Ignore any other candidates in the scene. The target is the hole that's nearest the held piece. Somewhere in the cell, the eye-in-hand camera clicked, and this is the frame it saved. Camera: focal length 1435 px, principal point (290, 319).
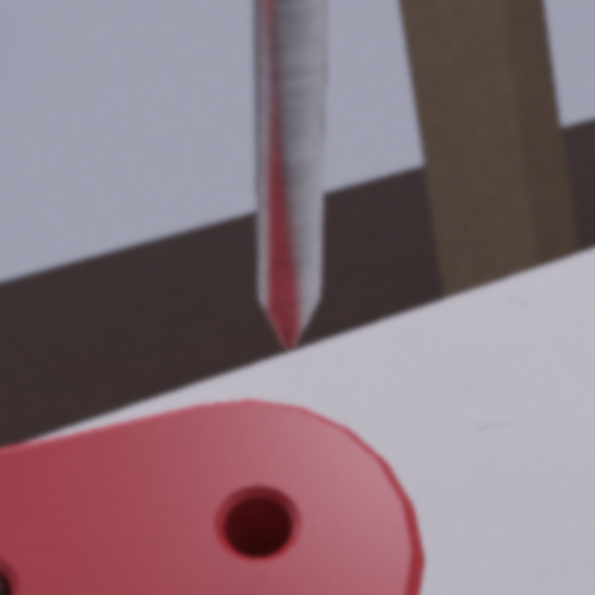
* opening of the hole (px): (258, 522)
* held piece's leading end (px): (289, 346)
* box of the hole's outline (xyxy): [222, 492, 293, 554]
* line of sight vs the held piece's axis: 36°
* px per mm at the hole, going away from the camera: 14.0
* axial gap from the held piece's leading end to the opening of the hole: 13.6 mm
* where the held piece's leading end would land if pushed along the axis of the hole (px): (289, 473)
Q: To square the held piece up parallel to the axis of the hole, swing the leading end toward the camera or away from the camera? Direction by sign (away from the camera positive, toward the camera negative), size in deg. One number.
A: 0
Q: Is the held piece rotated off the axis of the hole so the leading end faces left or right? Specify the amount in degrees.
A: 0°
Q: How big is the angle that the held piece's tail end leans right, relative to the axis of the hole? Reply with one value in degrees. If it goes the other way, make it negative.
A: 0
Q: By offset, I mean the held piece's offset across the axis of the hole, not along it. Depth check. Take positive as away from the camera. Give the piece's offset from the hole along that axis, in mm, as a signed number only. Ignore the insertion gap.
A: +3.6
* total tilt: 0°
